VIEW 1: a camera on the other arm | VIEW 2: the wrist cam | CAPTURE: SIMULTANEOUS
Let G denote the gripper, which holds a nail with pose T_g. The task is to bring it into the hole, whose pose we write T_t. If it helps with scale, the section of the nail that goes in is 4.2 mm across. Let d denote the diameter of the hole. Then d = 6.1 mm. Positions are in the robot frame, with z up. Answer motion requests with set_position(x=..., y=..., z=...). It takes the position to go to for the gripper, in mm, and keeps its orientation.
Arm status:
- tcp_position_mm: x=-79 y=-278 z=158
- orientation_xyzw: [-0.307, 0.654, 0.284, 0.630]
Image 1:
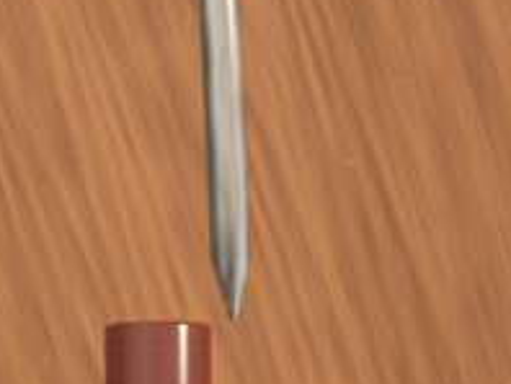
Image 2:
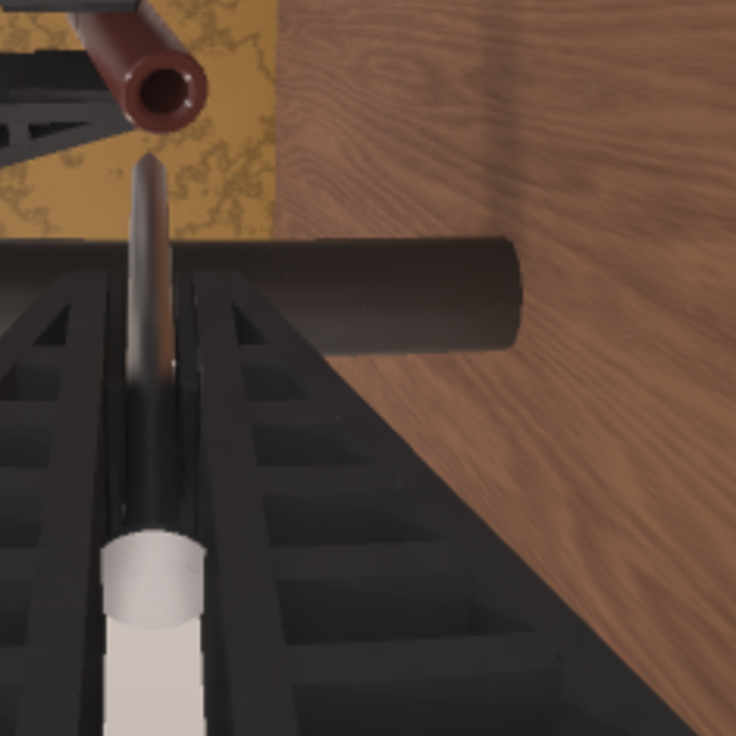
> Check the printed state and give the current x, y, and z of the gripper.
x=-79 y=-278 z=158
